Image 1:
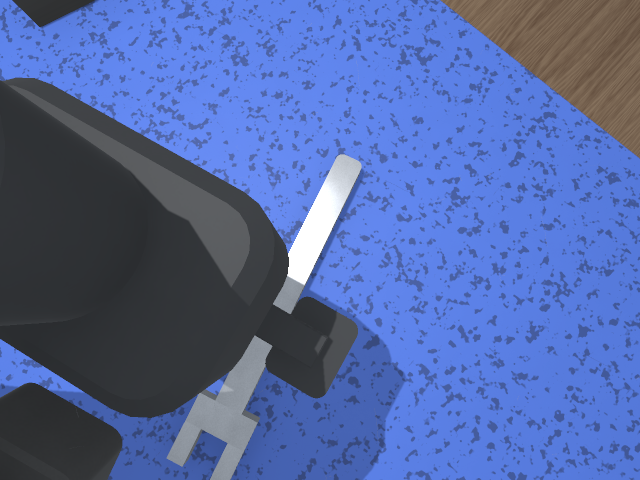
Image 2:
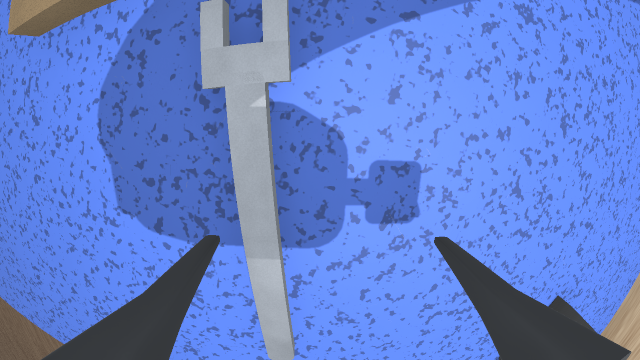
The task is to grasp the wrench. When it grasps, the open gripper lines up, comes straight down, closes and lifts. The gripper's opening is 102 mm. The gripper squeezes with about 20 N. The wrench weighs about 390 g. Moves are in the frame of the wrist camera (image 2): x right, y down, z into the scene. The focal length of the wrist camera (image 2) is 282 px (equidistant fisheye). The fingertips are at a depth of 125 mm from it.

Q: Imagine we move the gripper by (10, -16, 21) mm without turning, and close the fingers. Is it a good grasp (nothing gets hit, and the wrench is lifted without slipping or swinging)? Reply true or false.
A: false

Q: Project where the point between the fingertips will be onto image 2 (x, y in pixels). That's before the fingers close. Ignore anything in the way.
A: (348, 203)
